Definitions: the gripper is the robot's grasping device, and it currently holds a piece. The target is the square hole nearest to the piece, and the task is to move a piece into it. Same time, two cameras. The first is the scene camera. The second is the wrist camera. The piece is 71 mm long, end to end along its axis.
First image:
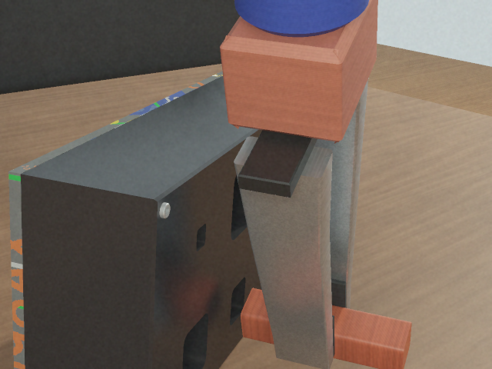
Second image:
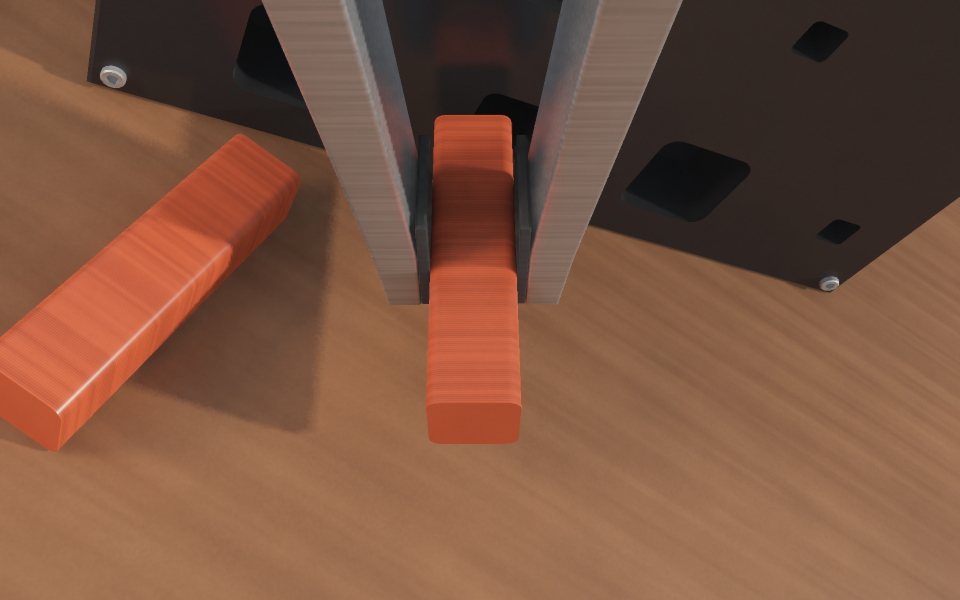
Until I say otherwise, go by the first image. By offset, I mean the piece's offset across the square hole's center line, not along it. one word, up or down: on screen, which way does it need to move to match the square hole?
up
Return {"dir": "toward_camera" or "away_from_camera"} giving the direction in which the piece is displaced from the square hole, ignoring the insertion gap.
{"dir": "toward_camera"}
